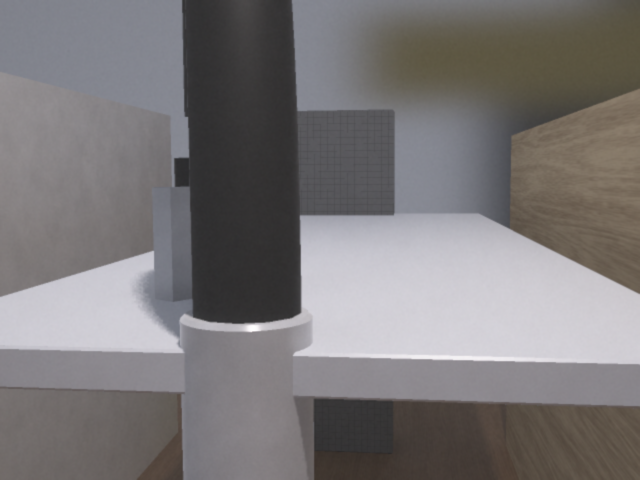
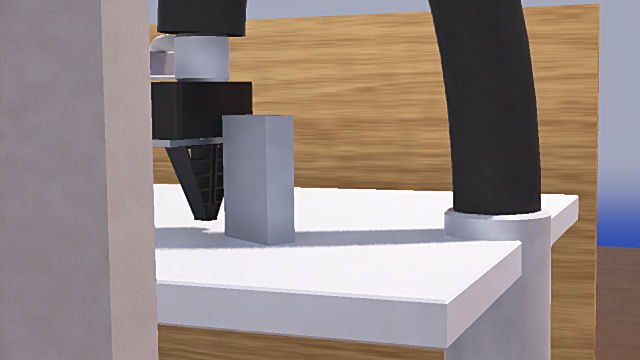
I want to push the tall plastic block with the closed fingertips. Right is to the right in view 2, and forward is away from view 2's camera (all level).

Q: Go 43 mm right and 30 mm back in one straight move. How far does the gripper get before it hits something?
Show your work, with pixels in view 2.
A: Path of the gripper's tip: [205, 219] to [252, 223]
Height above the table: 12 mm to 12 mm
After 6 mm, the body of the gripper hits the tall plastic block at [222, 116].
Answer: About 6 mm
